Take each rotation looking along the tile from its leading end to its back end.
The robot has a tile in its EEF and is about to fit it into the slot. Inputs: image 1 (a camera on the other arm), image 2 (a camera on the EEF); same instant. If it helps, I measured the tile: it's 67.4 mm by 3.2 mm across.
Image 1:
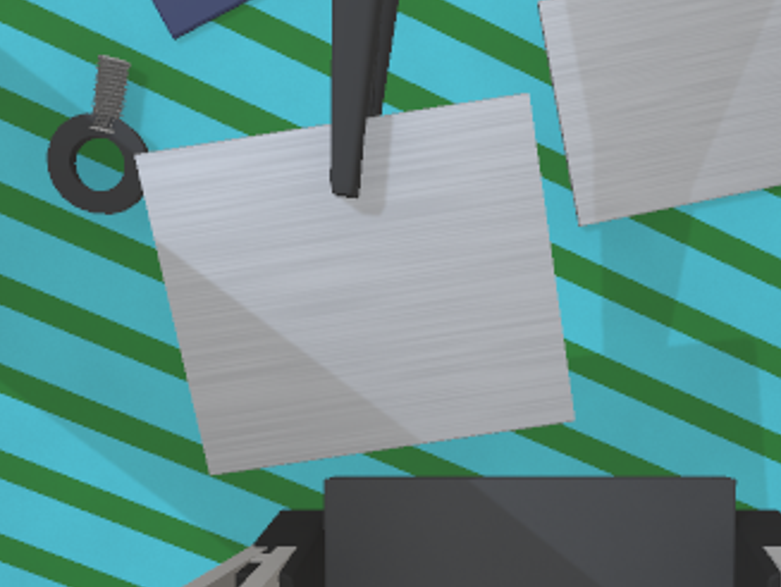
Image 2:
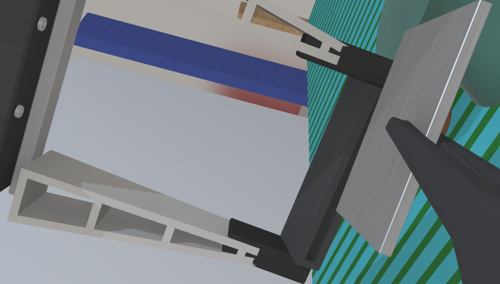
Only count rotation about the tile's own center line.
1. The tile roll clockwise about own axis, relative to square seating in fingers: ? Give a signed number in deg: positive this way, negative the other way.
0
